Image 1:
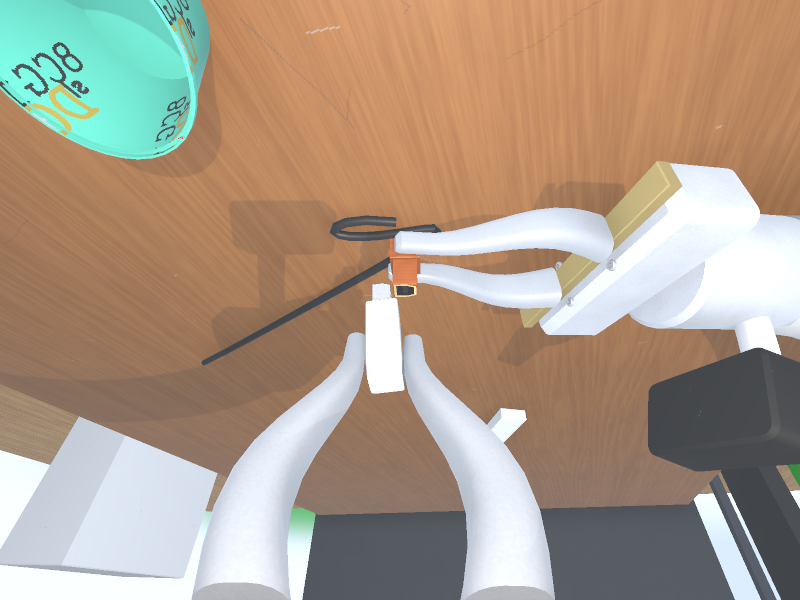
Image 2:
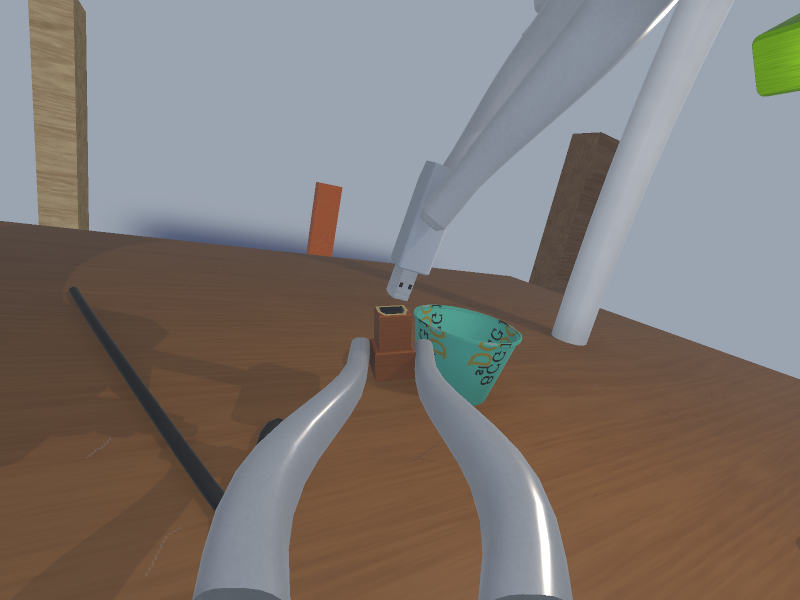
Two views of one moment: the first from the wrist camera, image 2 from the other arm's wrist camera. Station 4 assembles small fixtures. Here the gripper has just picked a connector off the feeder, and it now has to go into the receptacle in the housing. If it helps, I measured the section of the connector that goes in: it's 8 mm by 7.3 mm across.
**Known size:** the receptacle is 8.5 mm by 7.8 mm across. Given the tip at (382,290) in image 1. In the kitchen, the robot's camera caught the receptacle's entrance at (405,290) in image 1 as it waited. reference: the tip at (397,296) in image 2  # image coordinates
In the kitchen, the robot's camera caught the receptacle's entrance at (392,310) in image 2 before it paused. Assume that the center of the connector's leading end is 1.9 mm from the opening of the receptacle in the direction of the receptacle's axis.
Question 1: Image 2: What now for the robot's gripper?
Tilt the connector's tail end 19 deg left, pivoting on its tip. Twist it 2 deg clockwise, as seen from its tail end. Shift the connector 1.9 mm left and 10.5 mm towards the camera. Then push it straight in.
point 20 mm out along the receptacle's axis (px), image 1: (405,332)
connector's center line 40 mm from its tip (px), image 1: (385,364)
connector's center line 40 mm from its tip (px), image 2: (437,190)
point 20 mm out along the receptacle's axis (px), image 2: (393,253)
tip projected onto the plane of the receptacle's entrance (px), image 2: (397,301)
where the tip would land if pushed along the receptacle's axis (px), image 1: (382,286)
